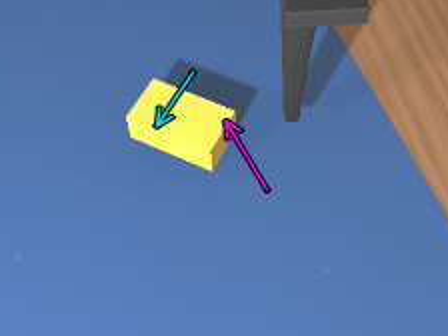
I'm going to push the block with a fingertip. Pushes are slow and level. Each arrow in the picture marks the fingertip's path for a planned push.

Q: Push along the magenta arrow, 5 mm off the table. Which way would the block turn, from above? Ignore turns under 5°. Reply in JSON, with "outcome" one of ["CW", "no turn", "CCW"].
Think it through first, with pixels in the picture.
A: The push goes from (267, 190) to (225, 121).
In the picture, it goes mostly up.
The center of mass is at (182, 124).
The push's line passes right of the center of mass.
Pushing up, right of the center of mass, turns it counterclockwise.
Answer: {"outcome": "CCW"}
